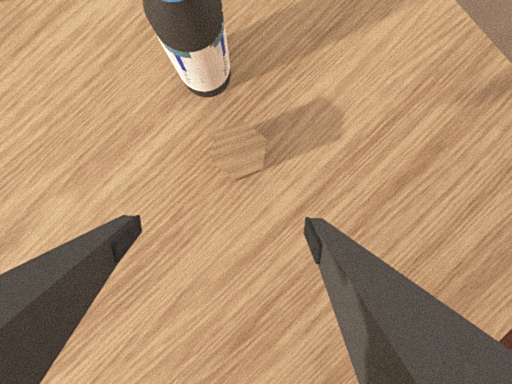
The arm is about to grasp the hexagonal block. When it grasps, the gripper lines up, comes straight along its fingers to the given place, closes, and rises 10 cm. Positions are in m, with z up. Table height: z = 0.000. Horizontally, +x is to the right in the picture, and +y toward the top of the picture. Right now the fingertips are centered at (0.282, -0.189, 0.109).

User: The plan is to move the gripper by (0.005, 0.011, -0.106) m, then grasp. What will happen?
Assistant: The fingers miss it, and close on air.
